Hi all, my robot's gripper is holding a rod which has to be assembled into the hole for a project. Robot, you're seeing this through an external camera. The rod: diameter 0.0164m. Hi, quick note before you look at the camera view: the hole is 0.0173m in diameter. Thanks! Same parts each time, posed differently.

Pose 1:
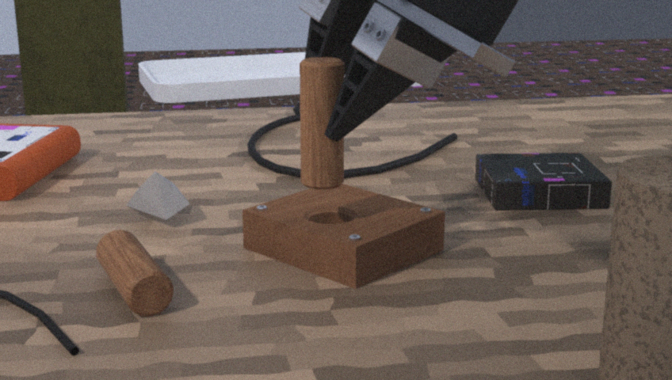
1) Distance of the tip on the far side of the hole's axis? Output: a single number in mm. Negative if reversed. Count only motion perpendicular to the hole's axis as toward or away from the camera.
-7
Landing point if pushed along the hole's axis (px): (322, 221)

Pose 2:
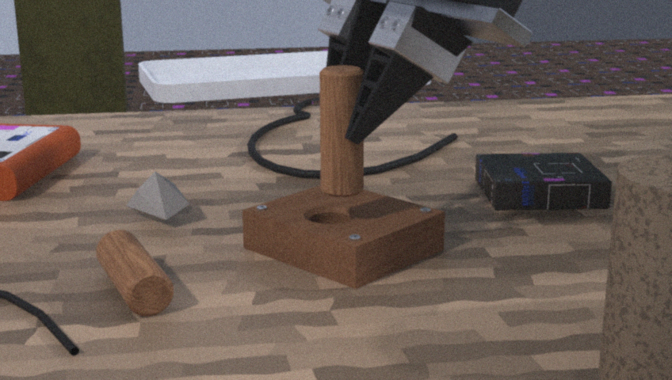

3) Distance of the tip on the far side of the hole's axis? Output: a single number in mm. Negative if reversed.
-6
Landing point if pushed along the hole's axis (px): (342, 219)

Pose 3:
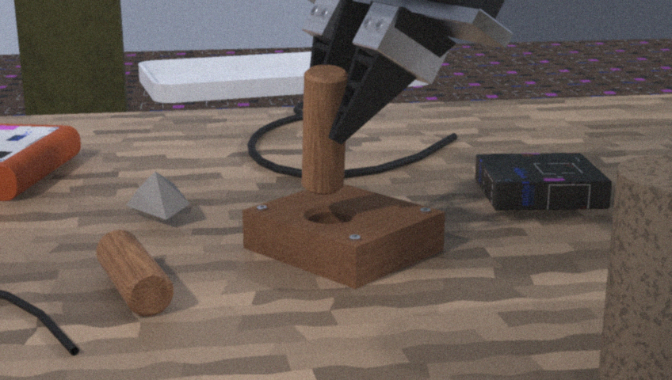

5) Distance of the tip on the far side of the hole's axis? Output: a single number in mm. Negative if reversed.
0
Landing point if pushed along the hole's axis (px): (322, 214)

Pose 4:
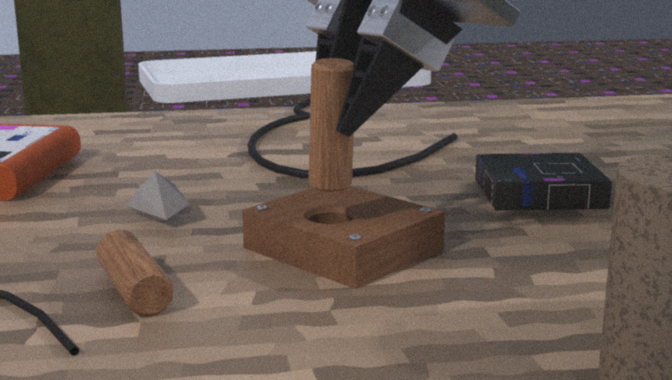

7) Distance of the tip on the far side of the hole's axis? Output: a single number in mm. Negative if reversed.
-8
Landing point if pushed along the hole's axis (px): (330, 221)

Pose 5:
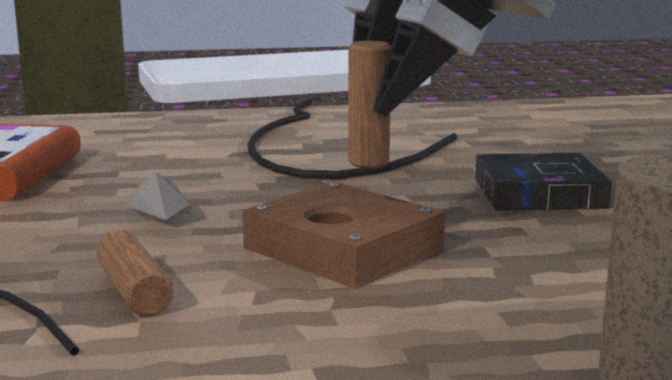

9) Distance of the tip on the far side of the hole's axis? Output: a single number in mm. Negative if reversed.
10
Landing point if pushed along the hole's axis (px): (368, 207)

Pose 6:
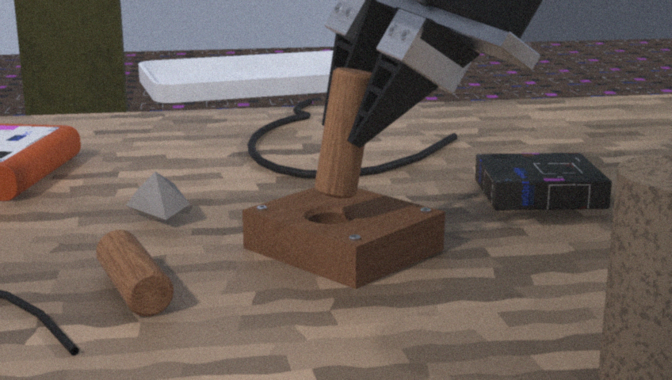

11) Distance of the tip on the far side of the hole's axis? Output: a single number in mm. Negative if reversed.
-5
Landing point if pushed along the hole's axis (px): (334, 218)

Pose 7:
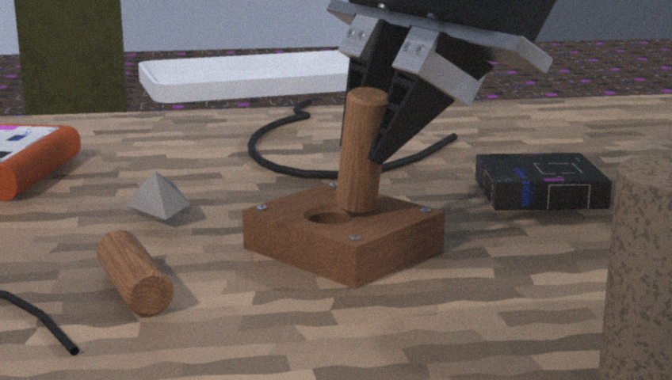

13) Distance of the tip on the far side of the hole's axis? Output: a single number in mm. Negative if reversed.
4
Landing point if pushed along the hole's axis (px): (355, 211)

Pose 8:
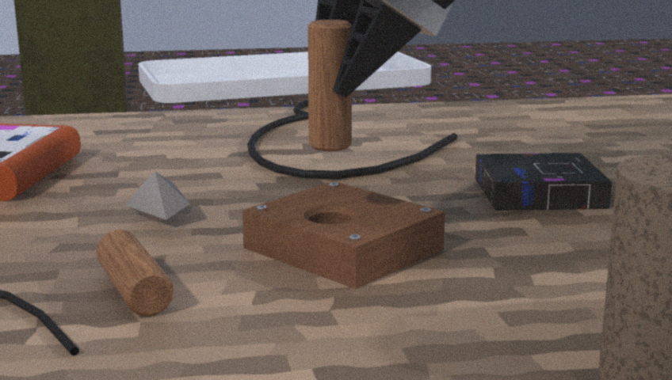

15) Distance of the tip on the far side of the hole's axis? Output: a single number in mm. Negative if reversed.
0
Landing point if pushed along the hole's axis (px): (330, 214)
